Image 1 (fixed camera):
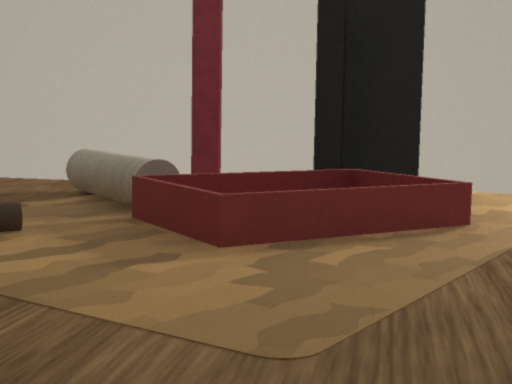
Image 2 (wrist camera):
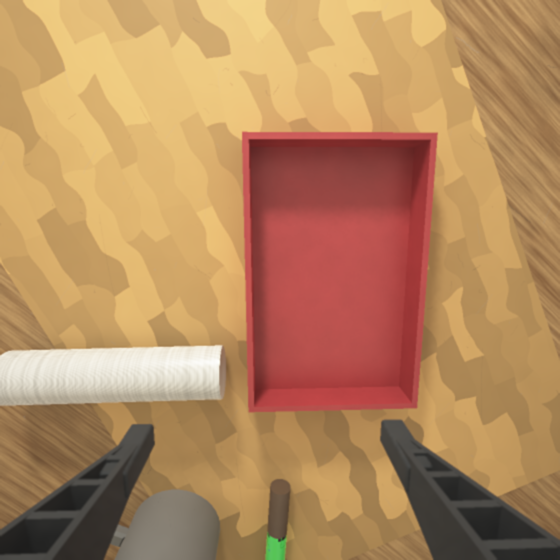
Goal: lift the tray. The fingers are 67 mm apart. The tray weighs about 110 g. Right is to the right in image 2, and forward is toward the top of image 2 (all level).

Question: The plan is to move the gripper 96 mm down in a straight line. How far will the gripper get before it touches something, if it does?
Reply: All the way
